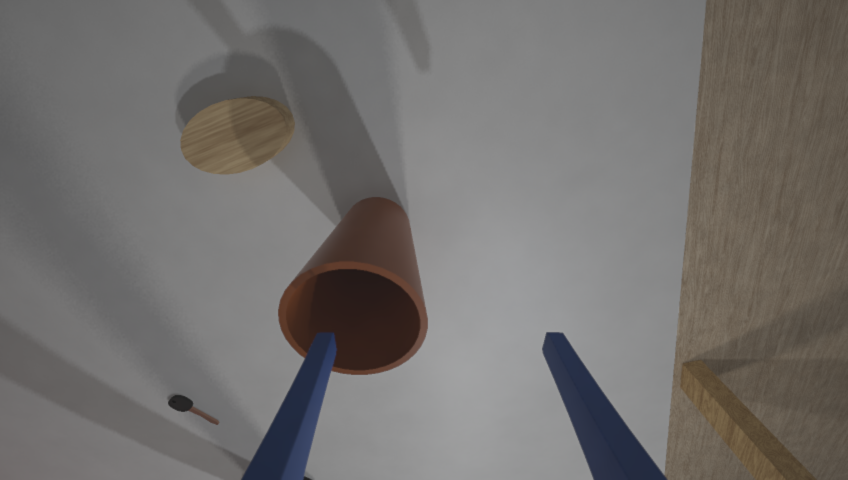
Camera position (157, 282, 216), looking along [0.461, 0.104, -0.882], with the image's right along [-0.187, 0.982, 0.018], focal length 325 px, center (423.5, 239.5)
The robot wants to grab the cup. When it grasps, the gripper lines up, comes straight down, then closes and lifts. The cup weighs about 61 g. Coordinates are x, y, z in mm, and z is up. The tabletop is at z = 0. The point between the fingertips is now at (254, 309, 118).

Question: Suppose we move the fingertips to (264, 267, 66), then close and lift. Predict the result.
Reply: It's held firmly, and lifts cleanly.
